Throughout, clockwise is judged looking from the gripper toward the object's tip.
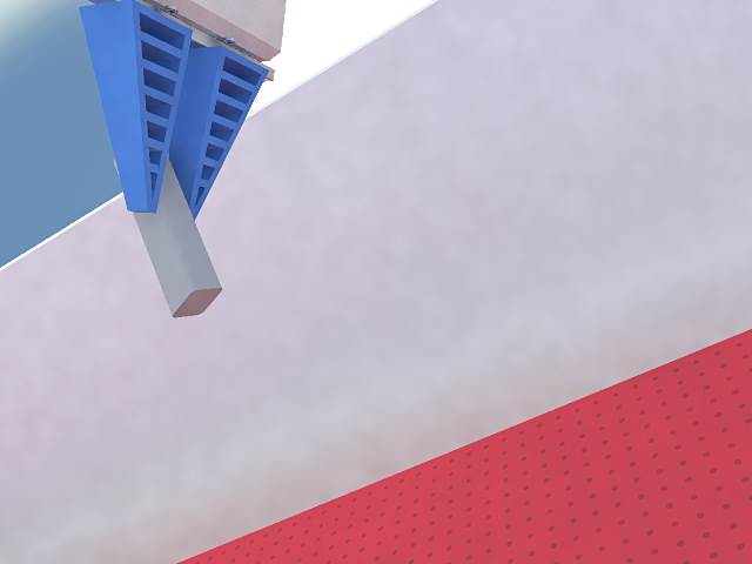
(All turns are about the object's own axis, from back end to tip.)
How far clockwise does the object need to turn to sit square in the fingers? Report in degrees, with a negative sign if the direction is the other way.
-19

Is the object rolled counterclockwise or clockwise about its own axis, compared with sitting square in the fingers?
Clockwise
